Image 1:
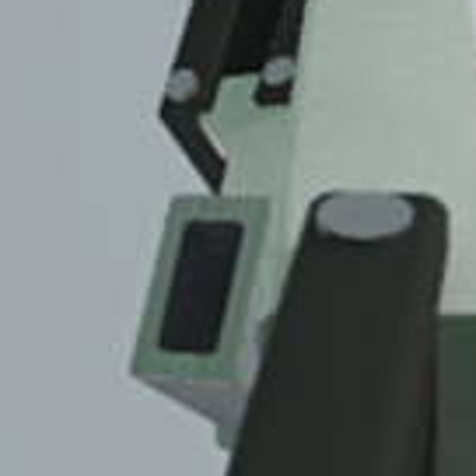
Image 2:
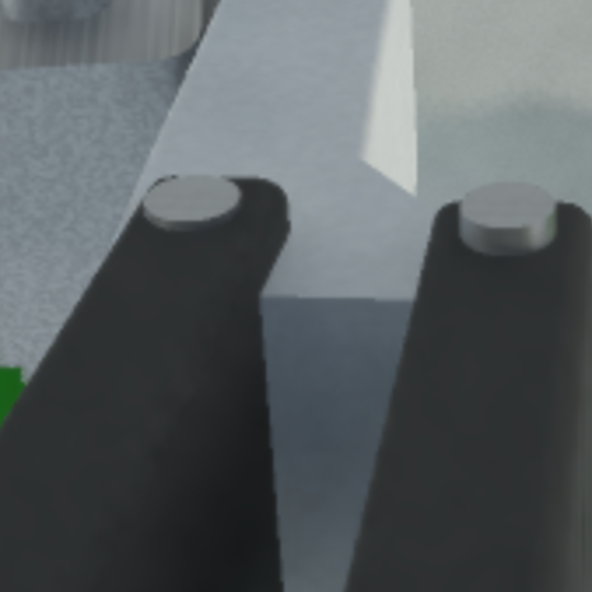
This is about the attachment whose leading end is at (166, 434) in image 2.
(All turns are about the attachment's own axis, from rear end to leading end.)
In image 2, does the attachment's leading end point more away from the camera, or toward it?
away
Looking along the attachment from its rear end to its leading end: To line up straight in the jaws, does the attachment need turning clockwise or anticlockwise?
clockwise
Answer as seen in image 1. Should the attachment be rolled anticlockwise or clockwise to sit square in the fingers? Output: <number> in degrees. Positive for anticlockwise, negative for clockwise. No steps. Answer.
7.7
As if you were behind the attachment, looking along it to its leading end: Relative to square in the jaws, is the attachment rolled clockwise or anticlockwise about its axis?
anticlockwise
